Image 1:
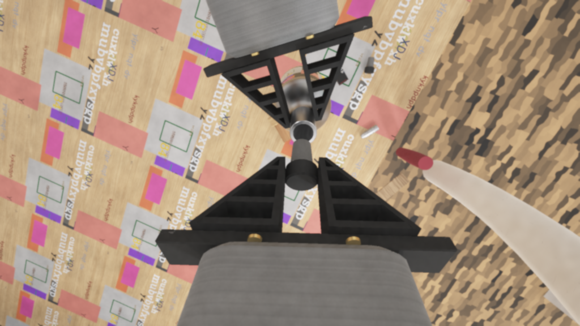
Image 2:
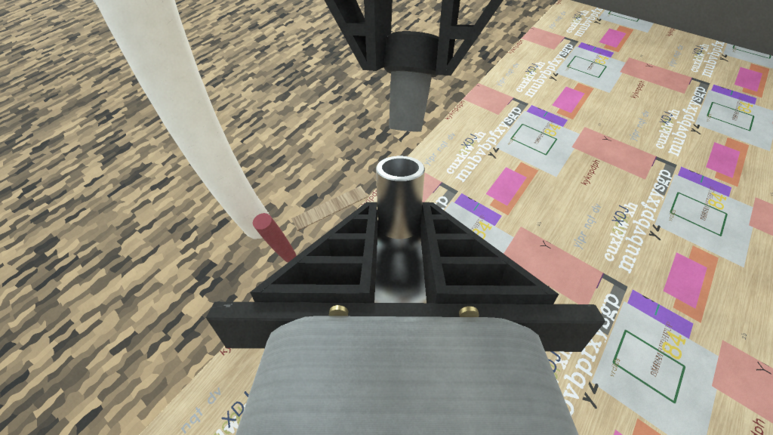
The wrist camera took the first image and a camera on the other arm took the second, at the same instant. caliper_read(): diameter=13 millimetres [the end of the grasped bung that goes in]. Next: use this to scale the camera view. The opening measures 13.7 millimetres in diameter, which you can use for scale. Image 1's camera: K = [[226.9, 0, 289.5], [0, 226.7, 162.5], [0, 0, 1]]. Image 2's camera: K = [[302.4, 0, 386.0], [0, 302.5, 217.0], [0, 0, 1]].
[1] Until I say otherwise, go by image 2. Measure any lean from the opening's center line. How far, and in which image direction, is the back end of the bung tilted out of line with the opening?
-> 5° to the right
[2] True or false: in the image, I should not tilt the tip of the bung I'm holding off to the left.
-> True
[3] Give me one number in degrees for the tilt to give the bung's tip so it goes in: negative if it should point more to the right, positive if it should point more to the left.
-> -5°
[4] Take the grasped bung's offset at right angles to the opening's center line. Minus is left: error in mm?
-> 1 mm
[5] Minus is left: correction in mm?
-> -1 mm
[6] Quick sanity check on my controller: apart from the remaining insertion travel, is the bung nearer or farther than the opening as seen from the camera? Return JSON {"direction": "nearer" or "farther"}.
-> {"direction": "farther"}
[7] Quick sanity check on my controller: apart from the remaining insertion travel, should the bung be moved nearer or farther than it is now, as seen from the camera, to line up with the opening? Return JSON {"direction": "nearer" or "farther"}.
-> {"direction": "nearer"}
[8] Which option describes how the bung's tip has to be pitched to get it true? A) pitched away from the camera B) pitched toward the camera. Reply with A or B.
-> A
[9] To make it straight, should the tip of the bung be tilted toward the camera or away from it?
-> The tip should be tilted 19° away from the camera.
